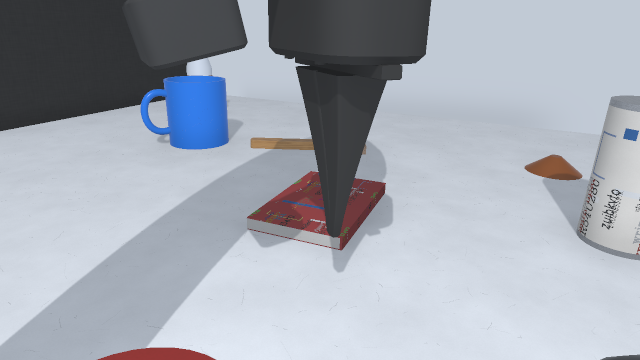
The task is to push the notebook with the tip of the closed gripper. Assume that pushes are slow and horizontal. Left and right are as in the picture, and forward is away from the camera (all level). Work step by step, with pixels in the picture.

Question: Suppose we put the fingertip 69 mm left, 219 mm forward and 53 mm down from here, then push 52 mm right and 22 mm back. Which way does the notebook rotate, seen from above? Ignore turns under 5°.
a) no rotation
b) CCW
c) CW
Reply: Center of mass: (323, 203)
Path: (262, 183) to (309, 191)
Looking along the push, its line passes 19 mm left of the center of mass.
Pushing on the left turns it clockwise.
Answer: c
